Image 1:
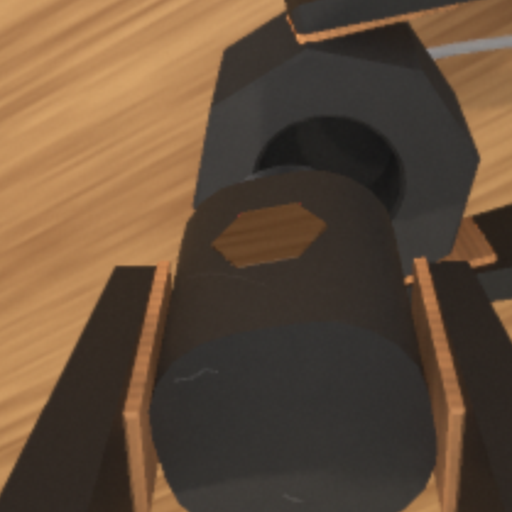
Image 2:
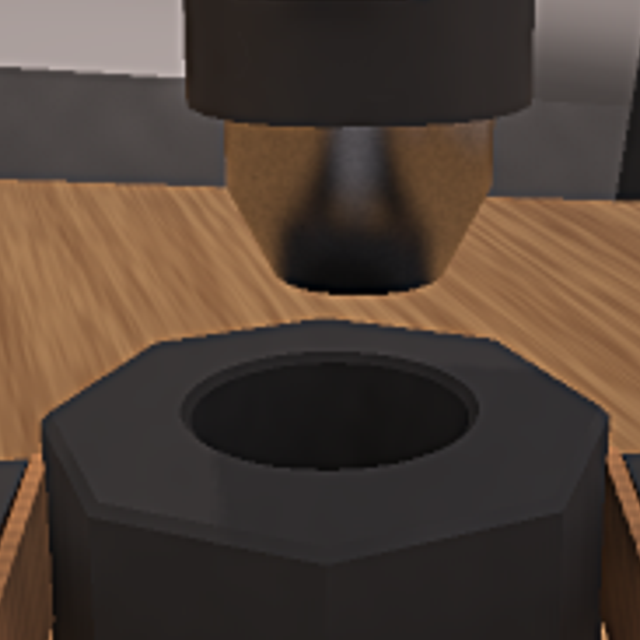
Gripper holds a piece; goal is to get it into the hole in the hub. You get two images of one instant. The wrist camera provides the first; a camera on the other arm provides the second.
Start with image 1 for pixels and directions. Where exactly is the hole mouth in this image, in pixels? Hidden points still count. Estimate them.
(328, 184)

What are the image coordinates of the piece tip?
(291, 208)

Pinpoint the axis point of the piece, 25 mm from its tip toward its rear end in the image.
(292, 290)

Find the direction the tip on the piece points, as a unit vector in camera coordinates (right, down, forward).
[0.00, -0.37, 0.93]

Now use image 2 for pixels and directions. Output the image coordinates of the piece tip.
(359, 267)

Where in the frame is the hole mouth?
(329, 404)

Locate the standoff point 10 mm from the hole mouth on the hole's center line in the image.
(329, 308)

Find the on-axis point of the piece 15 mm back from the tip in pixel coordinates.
(358, 123)

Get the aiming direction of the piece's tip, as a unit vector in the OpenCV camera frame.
[0.01, 0.97, 0.23]

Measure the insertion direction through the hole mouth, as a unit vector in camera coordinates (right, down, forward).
[0.01, 0.98, 0.21]

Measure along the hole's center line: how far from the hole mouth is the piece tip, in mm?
12 mm

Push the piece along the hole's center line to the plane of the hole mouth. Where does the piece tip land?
(359, 379)

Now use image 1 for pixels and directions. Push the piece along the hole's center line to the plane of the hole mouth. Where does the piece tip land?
(291, 176)

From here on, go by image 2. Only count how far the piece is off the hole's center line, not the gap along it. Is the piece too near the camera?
No

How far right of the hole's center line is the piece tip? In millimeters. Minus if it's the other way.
3
